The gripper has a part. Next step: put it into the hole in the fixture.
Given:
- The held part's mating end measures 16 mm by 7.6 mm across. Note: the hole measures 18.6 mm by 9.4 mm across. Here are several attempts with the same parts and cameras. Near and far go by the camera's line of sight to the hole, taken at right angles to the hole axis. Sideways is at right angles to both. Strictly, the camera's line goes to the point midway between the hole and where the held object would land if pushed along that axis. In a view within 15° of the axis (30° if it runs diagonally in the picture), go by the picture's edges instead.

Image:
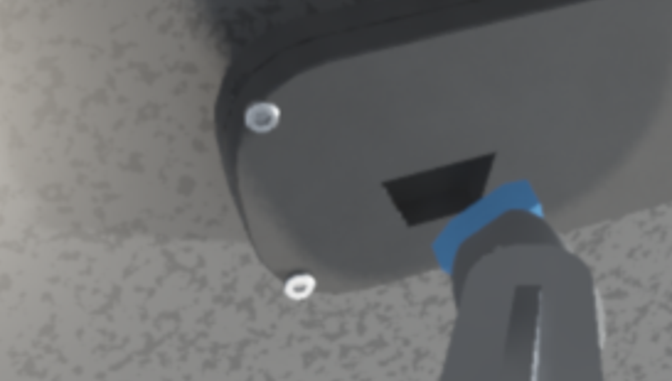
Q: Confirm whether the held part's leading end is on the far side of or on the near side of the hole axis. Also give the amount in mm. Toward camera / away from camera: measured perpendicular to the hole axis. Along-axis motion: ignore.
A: 4.4 mm to the near side
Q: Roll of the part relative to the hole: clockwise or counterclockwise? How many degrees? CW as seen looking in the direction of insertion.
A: 28.1° counterclockwise
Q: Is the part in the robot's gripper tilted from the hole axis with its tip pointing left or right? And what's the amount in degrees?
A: 4.4° right
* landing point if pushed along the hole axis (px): [450, 159]

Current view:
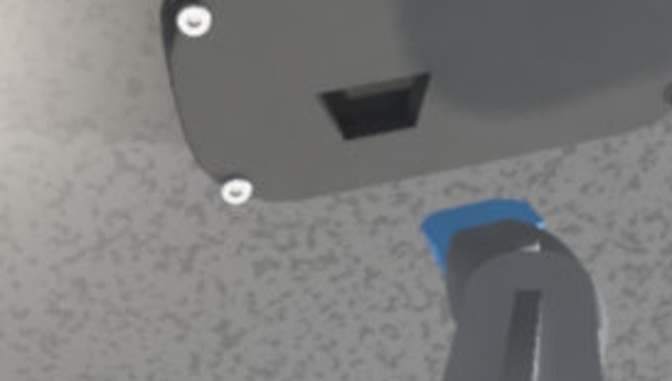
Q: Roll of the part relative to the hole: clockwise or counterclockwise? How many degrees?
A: 5.9° clockwise
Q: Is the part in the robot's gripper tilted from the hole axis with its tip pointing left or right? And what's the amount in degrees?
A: 9.4° left
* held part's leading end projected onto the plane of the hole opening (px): [409, 103]

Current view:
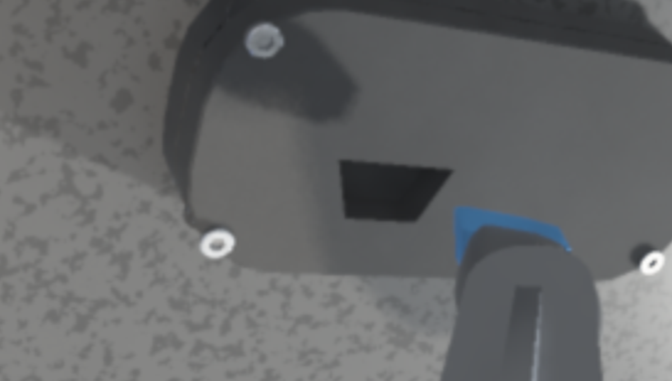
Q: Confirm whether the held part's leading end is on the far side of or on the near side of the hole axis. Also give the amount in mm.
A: 6.9 mm to the far side
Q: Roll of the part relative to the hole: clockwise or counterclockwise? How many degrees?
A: 0.4° clockwise
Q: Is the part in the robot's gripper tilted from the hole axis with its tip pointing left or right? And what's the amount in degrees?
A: 7.9° right
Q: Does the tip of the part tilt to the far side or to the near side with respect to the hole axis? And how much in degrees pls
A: 9.0° to the far side
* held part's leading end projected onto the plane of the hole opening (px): [459, 185]

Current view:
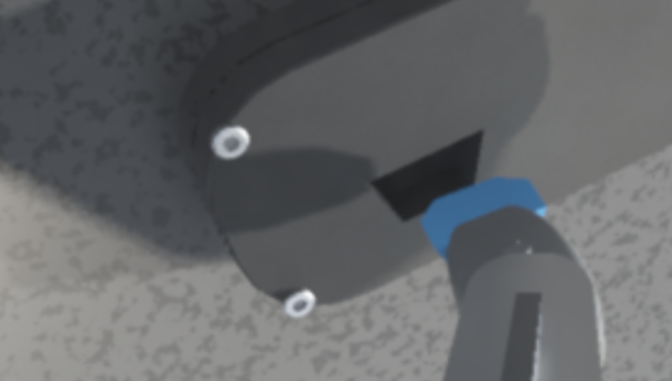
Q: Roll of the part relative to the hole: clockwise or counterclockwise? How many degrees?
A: 0.7° clockwise
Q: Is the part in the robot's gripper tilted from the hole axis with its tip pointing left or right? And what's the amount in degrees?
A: 6.6° right
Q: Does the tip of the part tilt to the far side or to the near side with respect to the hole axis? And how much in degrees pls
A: 2.6° to the near side
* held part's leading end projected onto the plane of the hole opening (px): [447, 175]

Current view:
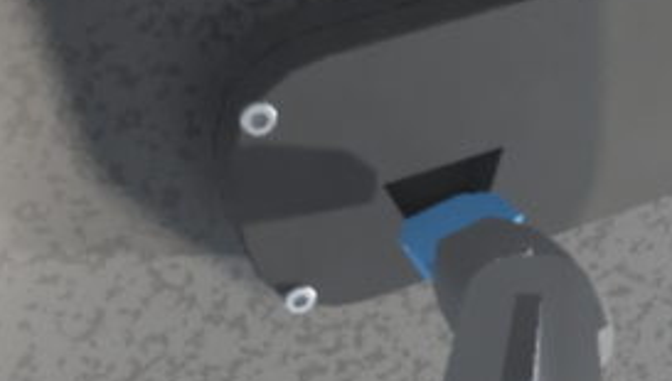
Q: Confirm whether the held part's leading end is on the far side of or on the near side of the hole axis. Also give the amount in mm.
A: 2.2 mm to the near side
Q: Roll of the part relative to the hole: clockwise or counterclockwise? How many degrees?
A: 0.3° clockwise
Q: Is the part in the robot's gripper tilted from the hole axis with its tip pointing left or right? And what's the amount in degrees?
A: 7.5° left
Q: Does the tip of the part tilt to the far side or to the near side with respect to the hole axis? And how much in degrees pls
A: 9.5° to the near side
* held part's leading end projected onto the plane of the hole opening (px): [417, 199]

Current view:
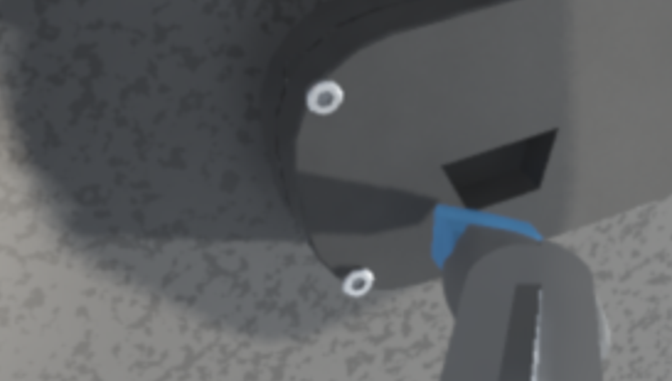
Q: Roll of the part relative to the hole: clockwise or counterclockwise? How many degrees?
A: 30.0° clockwise
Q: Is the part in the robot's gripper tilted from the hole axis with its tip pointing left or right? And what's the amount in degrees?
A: 1.4° right
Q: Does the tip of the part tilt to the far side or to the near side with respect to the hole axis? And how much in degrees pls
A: 0.3° to the near side
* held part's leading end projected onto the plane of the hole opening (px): [451, 211]

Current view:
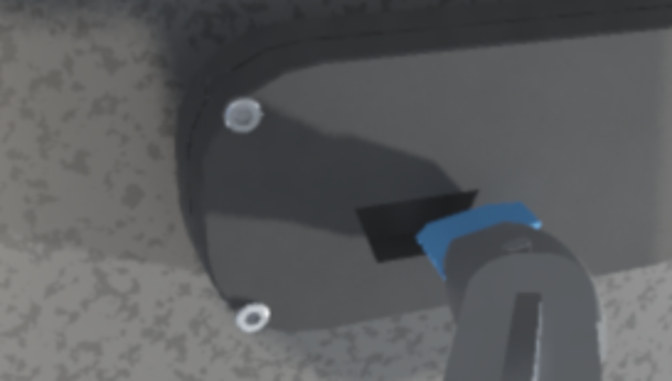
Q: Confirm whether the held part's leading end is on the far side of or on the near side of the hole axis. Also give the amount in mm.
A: 3.5 mm to the far side
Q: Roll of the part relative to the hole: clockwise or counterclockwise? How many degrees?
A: 9.9° counterclockwise
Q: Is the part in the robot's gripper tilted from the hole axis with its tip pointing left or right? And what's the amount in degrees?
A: 0.6° left
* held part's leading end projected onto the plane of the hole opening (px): [455, 222]

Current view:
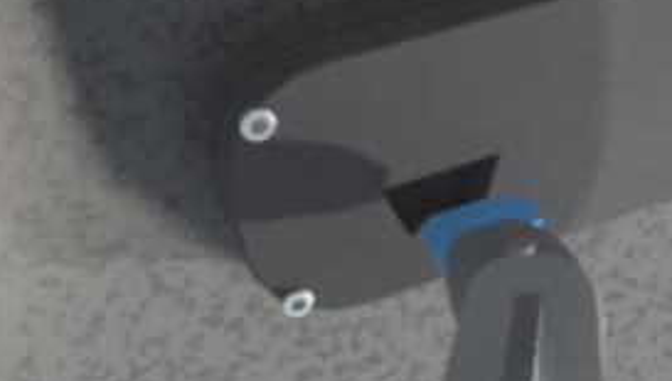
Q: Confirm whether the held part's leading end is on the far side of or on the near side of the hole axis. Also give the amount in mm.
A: 0.0 mm
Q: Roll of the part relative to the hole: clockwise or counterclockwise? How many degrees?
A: 0.0°
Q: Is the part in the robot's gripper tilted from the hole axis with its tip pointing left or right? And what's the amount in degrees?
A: 0.0°
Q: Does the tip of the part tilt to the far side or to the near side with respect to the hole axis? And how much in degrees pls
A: 0.0°
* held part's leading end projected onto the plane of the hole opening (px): [443, 198]
